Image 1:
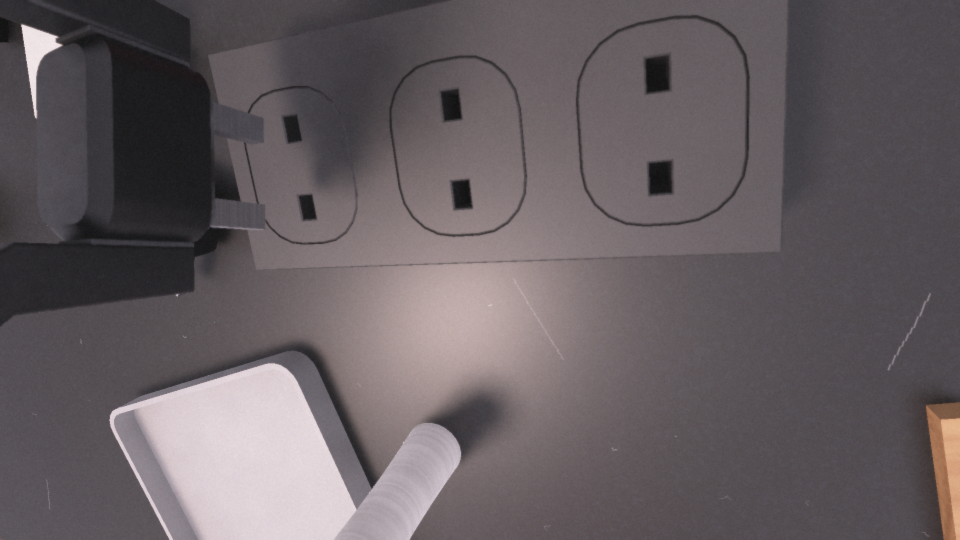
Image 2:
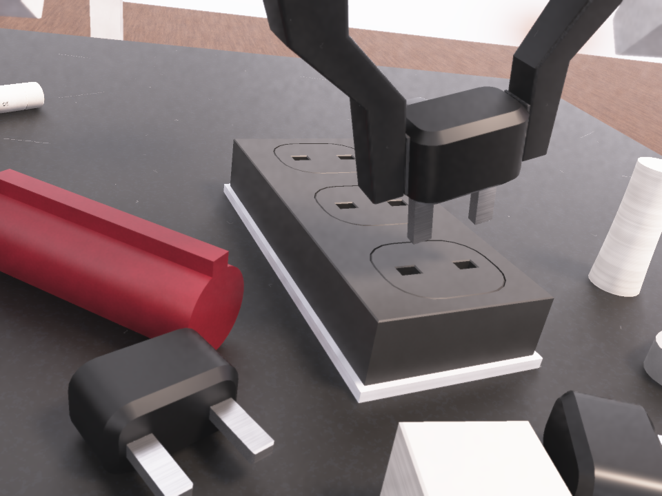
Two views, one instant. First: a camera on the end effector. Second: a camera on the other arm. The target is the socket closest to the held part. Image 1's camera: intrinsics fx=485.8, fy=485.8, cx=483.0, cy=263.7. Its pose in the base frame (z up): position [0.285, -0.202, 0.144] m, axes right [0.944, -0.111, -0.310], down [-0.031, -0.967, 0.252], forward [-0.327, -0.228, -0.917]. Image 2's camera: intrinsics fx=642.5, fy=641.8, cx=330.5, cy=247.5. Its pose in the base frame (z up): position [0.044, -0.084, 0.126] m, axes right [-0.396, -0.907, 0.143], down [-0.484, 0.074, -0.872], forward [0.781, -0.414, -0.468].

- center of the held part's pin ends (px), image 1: (260,174)
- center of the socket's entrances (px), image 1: (299,168)
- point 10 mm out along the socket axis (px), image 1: (274,171)
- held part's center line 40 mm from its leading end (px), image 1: (75,139)
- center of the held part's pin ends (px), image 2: (450,229)
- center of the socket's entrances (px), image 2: (437,267)
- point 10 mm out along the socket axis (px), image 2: (444,240)
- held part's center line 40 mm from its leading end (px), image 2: (460,115)
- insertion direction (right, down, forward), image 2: [-0.14, 0.87, 0.47]
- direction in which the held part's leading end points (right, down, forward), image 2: [0.05, 0.77, 0.64]
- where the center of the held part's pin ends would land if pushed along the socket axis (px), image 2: (439,268)
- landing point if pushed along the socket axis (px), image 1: (297,170)

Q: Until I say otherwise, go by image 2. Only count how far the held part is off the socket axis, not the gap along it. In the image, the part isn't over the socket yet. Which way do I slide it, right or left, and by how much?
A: Left, 0.8 mm

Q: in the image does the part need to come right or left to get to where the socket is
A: left

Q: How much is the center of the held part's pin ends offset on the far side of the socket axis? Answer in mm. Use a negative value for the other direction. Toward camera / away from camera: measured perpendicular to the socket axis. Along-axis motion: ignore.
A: -0.4

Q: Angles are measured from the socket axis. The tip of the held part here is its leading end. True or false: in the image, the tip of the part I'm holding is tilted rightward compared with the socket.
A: True

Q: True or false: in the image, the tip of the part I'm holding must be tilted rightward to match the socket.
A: False

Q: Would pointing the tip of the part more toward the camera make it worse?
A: No

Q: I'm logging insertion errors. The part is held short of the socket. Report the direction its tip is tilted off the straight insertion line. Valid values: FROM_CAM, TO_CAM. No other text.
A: FROM_CAM

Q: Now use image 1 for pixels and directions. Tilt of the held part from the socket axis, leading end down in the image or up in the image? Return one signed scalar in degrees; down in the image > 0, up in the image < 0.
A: +14.3
